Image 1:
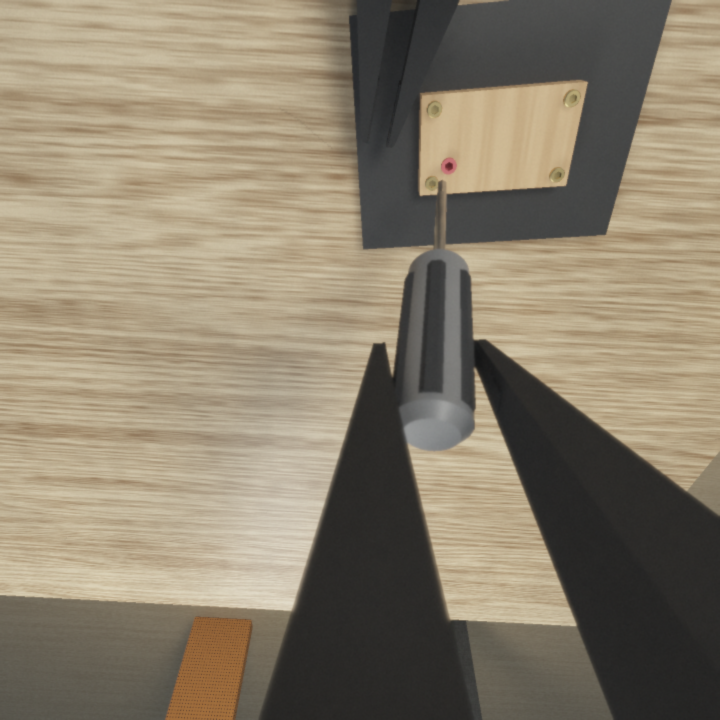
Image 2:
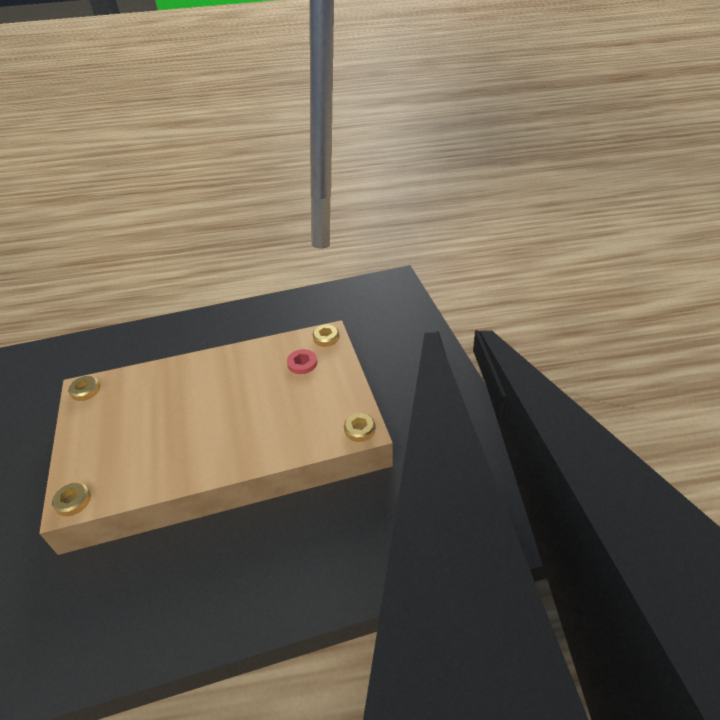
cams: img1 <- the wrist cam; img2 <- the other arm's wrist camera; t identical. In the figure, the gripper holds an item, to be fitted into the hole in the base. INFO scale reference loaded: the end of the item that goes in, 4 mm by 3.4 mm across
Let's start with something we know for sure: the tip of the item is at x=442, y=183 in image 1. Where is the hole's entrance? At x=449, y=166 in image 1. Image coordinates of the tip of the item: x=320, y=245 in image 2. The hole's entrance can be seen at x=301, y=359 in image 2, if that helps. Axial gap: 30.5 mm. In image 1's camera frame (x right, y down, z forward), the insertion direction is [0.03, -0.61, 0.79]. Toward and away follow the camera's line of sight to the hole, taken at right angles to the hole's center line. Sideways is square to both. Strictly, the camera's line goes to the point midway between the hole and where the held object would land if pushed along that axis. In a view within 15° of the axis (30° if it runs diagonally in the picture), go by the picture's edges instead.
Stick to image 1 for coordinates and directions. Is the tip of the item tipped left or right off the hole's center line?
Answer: right
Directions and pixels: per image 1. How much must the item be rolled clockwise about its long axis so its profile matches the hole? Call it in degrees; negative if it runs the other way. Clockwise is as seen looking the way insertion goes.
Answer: -3
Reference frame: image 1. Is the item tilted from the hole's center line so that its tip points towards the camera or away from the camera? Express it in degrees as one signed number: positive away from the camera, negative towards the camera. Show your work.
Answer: Tip at x=442, y=183
50 mm back along its center line: x=439, y=253
If it were straight, that would be at x=462, y=229
The difference has a component of 11.5 px away from the camera
At about 2.78 px/mm, that's 11.5 / 2.78 = 4.1 mm
Its tail end leans asin(4.1 / 50) = 5° that way, so its tip points towards the camera
Answer: -5
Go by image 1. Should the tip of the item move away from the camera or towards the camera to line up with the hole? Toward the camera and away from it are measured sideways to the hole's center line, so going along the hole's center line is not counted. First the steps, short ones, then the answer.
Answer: Image 1: tip at x=442, y=183, hole at x=449, y=166
Image 2: tip at x=320, y=245, hole at x=301, y=359
Let g be the gap along the axis, d the offset away from image 1's camera, and s the offset to the right in image 1
s ≈ -5.8 mm
In image 1 it looks 4.1 mm out along the axis: 0.29 g + 0.96 d + 0.04 s = 4.1
In image 2 it looks 22.0 mm out along the axis: 0.73 g + 0.56 d - 0.38 s = 22.0
Solving: g = 30.8 mm, d = -4.8 mm
Answer: away
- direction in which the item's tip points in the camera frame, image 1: [0.16, -0.74, 0.66]
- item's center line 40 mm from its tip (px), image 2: x=321, y=11
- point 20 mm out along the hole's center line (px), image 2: x=290, y=291
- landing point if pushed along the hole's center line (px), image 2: x=332, y=355
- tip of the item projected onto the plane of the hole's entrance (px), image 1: x=433, y=164
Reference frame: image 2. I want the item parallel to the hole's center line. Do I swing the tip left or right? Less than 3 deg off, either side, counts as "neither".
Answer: right
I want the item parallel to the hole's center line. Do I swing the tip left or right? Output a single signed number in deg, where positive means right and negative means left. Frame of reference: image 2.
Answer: 7
